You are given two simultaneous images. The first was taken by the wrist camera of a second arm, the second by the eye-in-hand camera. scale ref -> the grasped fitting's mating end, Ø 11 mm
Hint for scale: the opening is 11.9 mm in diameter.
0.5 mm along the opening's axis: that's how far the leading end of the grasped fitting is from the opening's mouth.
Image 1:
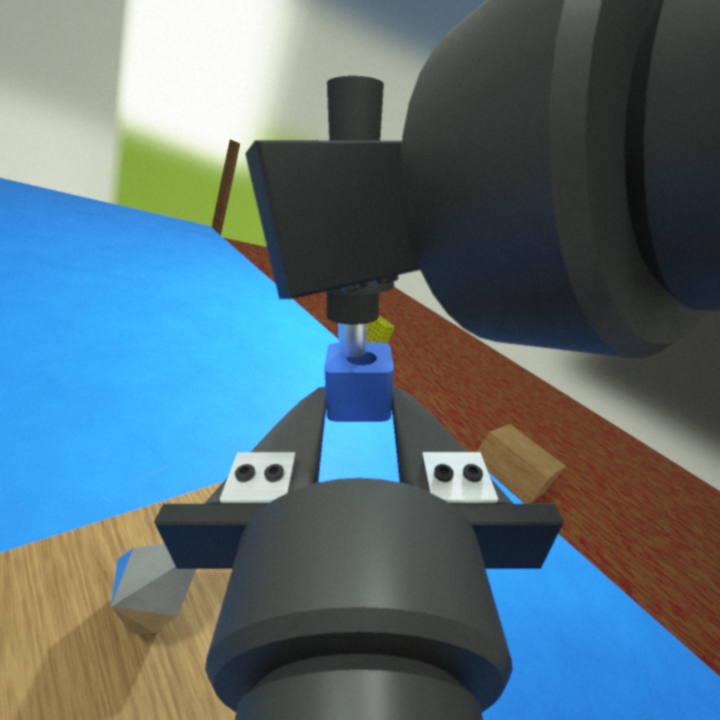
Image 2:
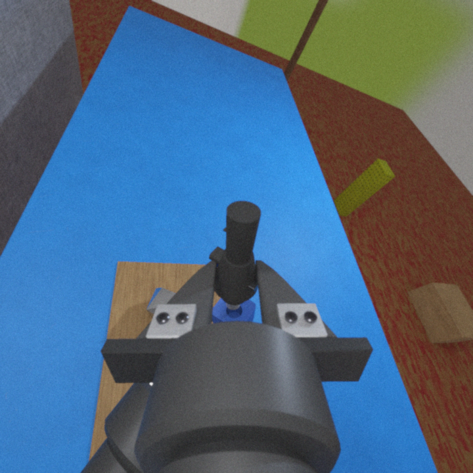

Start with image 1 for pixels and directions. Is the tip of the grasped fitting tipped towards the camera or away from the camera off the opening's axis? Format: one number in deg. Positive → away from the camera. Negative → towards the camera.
-3
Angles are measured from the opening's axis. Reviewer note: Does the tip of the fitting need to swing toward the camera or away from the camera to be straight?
The tip needs to swing 3° away from the camera.
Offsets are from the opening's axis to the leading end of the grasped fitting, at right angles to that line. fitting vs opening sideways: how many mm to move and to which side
4 mm, right
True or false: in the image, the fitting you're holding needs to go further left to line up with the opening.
False
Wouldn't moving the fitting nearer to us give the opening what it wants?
Yes
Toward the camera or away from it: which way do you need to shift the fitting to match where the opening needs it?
Toward
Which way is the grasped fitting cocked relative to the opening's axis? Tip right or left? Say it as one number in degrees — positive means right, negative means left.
-1
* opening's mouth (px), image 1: (361, 357)
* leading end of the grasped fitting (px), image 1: (352, 352)
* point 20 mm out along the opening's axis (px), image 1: (362, 309)
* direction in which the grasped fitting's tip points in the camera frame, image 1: [-0.02, 0.91, 0.42]
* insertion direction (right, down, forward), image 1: [0.00, 0.88, 0.47]
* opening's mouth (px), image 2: (234, 310)
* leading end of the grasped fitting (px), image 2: (232, 303)
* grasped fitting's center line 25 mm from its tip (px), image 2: (235, 284)
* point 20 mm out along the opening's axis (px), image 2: (234, 296)
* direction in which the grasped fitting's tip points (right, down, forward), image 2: [-0.07, 0.71, 0.70]
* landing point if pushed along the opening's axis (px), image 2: (232, 303)
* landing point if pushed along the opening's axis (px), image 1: (352, 353)
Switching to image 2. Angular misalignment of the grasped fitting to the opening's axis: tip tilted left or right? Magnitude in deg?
3° left
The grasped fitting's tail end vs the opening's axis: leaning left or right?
right
